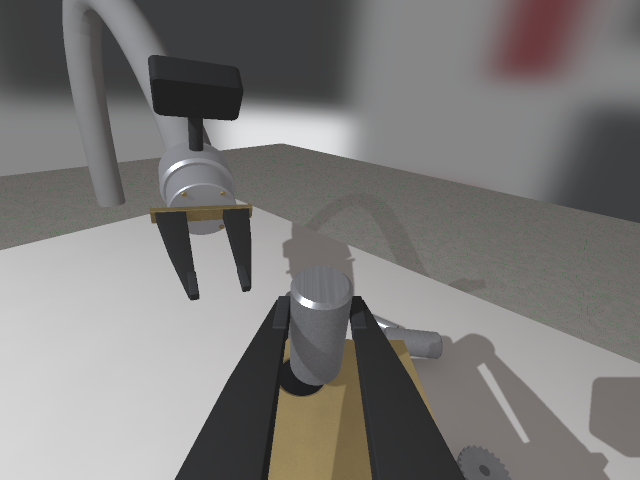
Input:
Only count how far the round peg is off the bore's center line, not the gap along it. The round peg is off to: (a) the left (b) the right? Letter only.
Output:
b
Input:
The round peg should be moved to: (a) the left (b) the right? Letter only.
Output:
a
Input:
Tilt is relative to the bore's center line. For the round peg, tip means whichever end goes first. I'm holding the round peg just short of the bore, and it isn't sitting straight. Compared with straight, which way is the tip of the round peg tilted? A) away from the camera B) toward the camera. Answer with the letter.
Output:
A
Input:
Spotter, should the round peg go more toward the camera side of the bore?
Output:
No
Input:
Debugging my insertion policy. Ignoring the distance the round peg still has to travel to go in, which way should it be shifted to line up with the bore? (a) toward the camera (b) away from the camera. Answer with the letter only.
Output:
b
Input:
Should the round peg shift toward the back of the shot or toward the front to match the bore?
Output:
Toward the back
